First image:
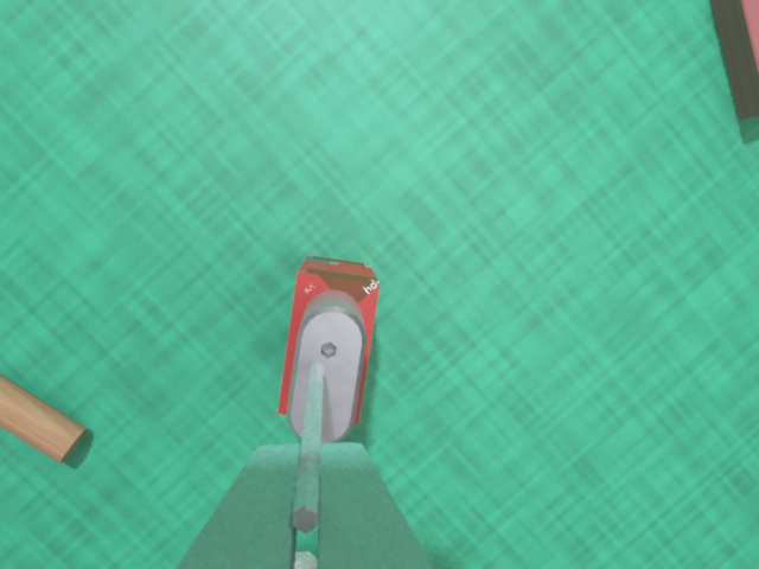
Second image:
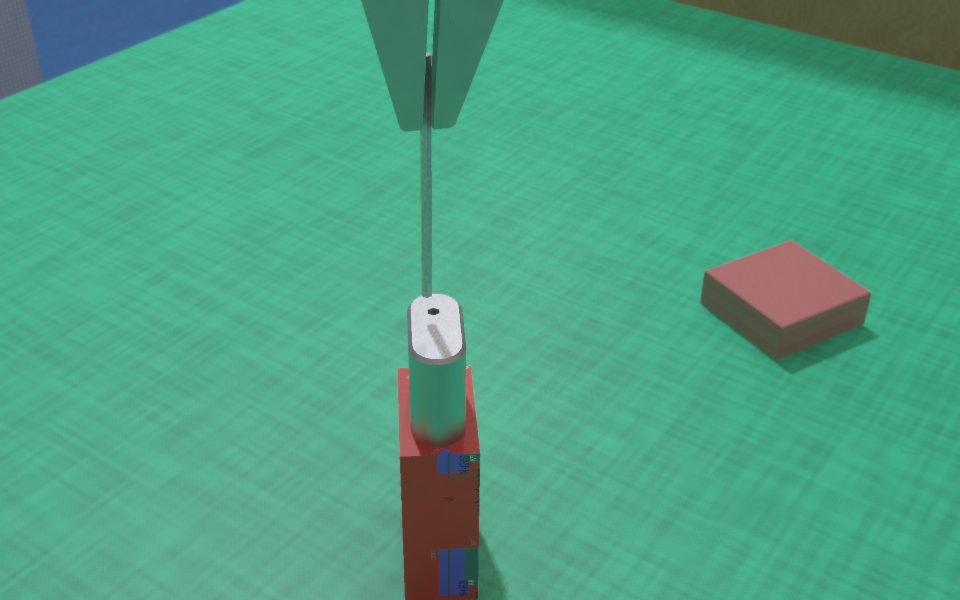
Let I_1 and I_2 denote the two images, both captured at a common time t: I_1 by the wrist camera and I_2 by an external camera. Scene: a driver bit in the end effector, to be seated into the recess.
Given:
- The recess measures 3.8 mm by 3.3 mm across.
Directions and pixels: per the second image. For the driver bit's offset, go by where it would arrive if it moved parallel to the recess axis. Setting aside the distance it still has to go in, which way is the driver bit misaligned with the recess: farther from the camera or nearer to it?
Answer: Nearer
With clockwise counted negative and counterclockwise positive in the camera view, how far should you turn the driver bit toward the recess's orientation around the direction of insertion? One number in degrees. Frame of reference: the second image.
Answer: -8.7°
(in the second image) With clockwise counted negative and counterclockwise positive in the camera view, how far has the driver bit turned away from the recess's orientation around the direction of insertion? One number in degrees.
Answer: +8.7°
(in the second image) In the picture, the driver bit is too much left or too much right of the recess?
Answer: Too much left
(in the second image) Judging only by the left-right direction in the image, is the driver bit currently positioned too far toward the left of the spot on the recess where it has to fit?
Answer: Yes
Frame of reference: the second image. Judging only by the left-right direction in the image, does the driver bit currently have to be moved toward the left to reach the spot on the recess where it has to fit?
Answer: No
